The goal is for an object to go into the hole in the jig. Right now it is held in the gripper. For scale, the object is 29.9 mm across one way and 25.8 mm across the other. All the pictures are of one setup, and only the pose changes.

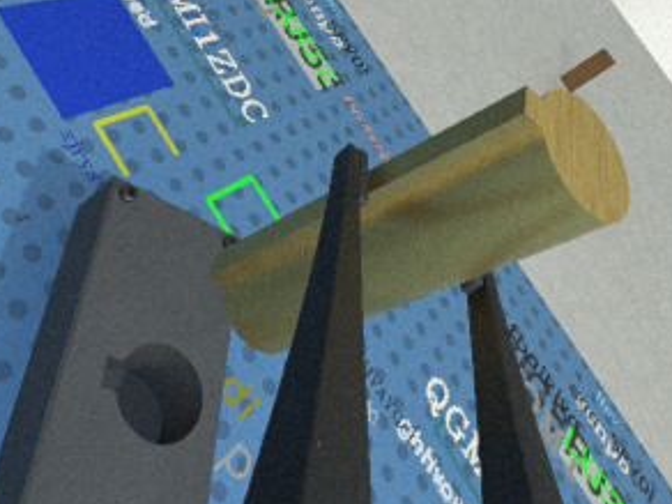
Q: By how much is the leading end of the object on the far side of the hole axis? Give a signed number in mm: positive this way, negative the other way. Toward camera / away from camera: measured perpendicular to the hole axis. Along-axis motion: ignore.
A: -5
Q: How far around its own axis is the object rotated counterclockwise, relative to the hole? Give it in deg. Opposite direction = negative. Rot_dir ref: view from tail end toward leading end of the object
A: -7.5
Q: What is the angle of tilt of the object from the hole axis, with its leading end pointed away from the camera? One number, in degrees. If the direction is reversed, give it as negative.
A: 5.4
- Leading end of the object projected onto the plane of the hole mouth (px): (138, 381)
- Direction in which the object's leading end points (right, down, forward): [-0.68, 0.45, 0.58]

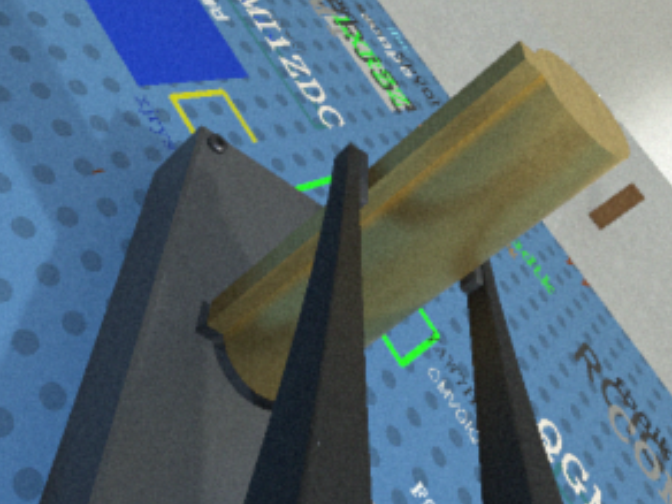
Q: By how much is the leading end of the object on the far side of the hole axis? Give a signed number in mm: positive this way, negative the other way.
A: 0
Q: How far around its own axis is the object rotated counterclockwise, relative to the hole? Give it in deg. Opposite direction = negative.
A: 0.0
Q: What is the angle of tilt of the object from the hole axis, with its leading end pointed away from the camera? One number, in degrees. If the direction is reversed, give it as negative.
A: -0.3
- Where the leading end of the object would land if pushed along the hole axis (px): (262, 352)
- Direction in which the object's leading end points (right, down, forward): [-0.68, 0.63, 0.38]
